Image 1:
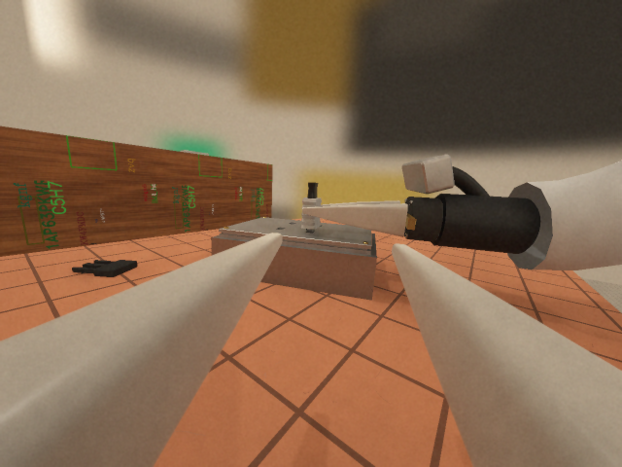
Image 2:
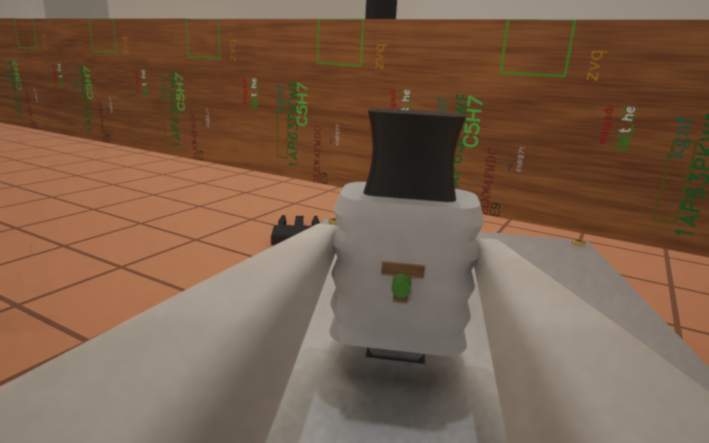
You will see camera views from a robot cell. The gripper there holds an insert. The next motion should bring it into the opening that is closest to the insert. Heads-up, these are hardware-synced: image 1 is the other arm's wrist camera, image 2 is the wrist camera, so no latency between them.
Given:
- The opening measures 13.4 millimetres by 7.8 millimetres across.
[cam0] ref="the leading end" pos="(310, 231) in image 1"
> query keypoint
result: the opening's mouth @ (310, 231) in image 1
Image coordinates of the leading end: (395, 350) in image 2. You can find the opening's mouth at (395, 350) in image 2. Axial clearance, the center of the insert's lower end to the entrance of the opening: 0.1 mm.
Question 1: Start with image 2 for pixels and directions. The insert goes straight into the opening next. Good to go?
Yes. It's lined up and straight, so push it straight in.
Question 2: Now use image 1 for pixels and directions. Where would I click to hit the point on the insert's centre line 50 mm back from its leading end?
(313, 186)
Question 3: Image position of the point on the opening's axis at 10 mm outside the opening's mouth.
(311, 222)
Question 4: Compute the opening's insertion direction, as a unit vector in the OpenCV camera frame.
[-0.05, 0.98, 0.20]
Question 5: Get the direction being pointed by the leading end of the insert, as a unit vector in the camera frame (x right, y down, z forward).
[-0.05, 0.98, 0.20]
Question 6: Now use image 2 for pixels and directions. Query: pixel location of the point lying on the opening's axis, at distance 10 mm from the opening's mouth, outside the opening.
(399, 312)
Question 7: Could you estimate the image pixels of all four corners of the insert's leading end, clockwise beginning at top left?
(375, 341), (418, 346), (417, 360), (372, 354)
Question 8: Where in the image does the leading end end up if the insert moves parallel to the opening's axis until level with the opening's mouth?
(395, 350)
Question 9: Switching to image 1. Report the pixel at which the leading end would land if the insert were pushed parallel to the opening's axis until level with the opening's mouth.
(310, 231)
